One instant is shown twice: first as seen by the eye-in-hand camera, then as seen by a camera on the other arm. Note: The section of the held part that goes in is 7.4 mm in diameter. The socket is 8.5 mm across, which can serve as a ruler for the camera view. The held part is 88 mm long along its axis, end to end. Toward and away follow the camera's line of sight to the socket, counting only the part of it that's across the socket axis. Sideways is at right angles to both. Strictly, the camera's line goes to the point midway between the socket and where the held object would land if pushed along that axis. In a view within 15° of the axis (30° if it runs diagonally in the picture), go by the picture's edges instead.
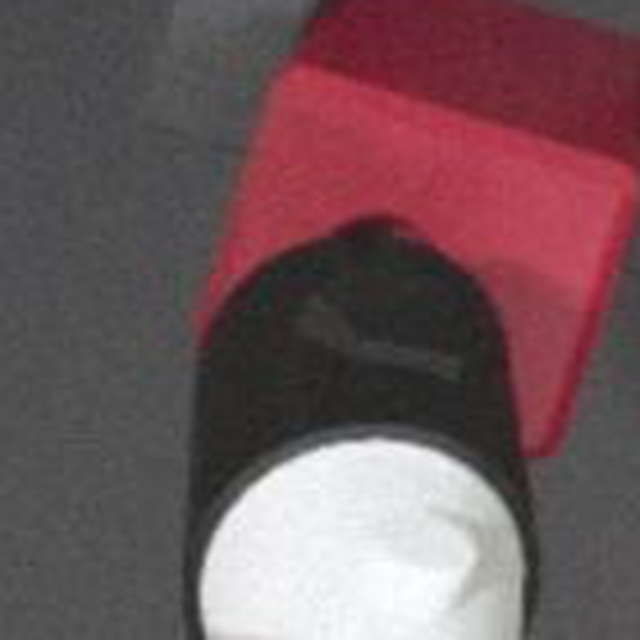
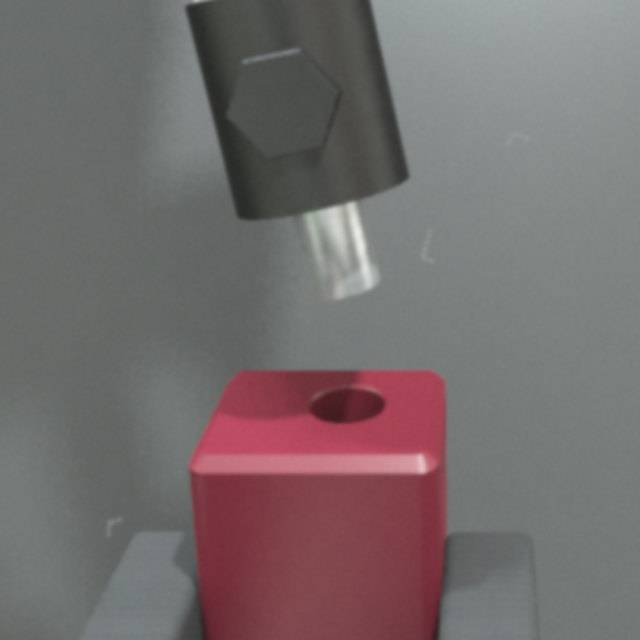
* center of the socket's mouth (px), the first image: x=377, y=278
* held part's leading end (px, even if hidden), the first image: x=349, y=291
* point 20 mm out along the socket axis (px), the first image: x=333, y=378
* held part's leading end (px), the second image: x=346, y=289
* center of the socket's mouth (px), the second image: x=347, y=403
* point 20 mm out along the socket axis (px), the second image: x=341, y=237
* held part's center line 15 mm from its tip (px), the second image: x=314, y=152
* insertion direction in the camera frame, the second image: [0.00, 0.96, 0.27]
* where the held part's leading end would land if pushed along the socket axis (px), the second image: x=351, y=420
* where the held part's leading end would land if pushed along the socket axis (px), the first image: x=382, y=220

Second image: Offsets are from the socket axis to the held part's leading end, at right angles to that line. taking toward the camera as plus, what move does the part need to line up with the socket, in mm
-4.0 mm

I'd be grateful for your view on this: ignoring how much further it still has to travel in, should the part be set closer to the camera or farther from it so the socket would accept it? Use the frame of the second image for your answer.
farther

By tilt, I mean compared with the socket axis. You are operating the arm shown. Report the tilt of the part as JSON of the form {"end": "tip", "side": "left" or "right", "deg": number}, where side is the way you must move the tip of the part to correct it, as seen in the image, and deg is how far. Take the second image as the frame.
{"end": "tip", "side": "left", "deg": 11}

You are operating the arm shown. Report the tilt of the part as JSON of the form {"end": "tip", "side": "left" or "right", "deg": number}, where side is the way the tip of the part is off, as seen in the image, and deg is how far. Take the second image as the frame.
{"end": "tip", "side": "right", "deg": 11}

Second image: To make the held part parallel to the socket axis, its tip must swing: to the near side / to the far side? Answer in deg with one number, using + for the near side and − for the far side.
-8

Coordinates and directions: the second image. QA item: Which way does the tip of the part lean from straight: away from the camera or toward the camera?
The tip leans 8° toward the camera.

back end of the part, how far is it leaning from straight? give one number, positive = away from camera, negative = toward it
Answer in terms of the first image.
+5°

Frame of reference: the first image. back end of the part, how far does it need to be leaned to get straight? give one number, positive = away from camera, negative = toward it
-5°
